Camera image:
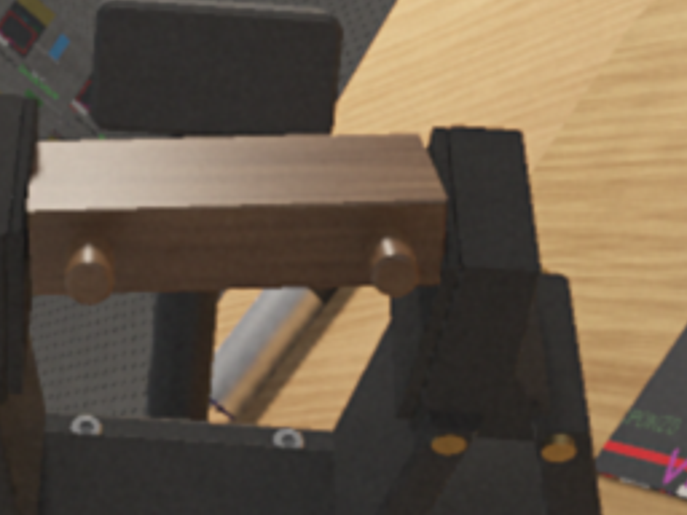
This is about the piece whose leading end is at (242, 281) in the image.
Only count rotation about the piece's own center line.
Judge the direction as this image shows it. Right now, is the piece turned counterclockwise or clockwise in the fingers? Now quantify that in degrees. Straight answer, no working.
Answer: 5 degrees counterclockwise
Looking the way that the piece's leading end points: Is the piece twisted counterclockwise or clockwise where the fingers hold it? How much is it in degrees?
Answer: 5 degrees clockwise
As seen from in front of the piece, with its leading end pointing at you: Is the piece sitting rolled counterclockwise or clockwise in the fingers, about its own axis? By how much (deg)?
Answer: 5 degrees counterclockwise
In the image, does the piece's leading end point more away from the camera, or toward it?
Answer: toward
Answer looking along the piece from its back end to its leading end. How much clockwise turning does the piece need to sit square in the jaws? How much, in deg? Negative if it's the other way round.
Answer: -5
